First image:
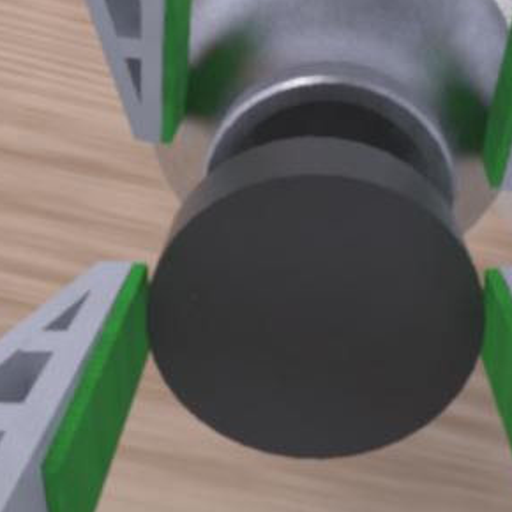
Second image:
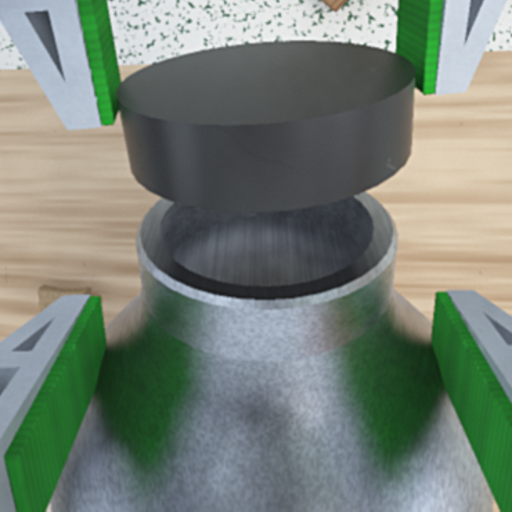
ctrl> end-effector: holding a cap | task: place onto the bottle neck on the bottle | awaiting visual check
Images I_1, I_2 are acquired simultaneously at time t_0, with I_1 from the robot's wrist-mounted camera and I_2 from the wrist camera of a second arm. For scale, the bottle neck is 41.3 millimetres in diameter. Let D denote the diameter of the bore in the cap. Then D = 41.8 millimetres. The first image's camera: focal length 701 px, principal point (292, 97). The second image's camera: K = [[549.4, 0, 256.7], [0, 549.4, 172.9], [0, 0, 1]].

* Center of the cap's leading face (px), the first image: (313, 276)
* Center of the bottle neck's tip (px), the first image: (327, 201)
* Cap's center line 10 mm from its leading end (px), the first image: (314, 318)
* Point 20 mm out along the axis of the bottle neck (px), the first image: (323, 269)
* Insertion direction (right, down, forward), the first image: [0.07, -0.31, 0.95]
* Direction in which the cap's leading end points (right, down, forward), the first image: [0.02, -0.33, 0.94]
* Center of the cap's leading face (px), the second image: (269, 145)
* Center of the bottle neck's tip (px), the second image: (266, 220)
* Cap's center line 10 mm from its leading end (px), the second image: (265, 86)
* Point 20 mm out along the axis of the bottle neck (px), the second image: (264, 100)
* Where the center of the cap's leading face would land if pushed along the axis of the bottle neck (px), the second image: (270, 197)
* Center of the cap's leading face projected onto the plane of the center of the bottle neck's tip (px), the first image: (316, 243)
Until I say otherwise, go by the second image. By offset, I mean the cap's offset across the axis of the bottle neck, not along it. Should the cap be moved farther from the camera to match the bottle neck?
No
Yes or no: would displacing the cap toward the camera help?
Yes
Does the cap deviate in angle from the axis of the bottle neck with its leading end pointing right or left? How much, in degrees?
Right, 3°
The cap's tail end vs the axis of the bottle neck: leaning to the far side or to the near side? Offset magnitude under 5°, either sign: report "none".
none
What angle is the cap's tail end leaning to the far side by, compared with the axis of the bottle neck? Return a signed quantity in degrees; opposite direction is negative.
+1
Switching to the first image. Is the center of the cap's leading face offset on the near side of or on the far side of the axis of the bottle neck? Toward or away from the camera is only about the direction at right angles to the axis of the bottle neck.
Far side
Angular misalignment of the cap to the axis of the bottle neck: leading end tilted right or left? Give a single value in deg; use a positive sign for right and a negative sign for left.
-3
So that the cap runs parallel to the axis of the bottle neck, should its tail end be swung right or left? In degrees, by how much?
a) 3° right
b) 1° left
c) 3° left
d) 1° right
c
